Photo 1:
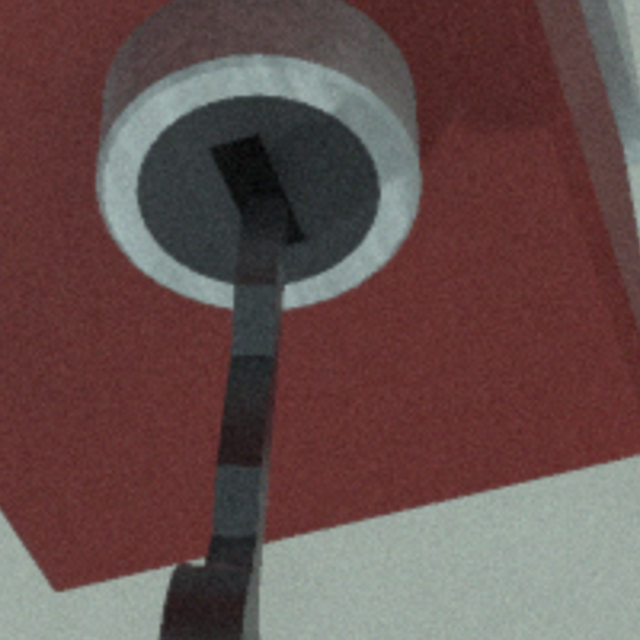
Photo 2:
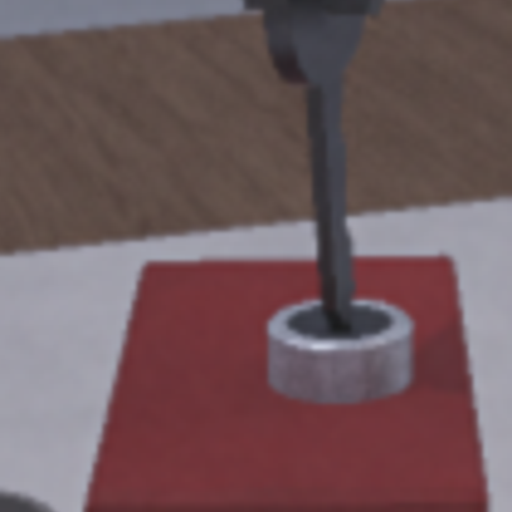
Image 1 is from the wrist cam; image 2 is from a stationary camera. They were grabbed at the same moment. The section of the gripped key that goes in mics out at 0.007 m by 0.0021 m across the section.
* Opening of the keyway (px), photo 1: (258, 194)
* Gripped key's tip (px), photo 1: (267, 212)
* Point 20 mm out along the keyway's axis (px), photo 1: (254, 465)
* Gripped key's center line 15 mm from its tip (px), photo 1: (247, 419)
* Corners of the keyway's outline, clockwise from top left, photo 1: (208, 147), (258, 132), (306, 240), (258, 253)
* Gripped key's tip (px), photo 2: (340, 322)
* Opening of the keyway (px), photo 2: (339, 321)
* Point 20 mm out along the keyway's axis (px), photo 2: (340, 154)
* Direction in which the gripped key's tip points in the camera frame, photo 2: [0.12, 0.85, 0.50]
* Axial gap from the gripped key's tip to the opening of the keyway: 0.3 mm
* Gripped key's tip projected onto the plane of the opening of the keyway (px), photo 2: (340, 324)
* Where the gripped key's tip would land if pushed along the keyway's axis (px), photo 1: (267, 209)

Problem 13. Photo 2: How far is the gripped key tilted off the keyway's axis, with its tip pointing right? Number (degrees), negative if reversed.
4

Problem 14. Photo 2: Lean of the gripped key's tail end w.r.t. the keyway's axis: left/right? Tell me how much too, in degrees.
4° left

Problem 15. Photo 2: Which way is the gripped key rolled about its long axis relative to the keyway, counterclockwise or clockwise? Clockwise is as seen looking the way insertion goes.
Clockwise

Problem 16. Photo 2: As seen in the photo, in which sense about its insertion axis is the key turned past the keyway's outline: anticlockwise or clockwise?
clockwise

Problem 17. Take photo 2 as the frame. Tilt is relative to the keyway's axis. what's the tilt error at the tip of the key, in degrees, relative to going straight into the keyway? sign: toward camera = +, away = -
-2°

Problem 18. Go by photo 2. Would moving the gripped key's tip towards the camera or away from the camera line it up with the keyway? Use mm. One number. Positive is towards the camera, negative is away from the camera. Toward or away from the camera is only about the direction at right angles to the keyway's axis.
-1.1

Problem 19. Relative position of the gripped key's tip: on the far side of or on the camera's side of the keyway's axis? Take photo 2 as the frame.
Camera's side

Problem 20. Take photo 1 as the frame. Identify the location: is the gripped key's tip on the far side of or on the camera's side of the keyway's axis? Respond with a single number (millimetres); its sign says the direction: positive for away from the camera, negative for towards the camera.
1.0
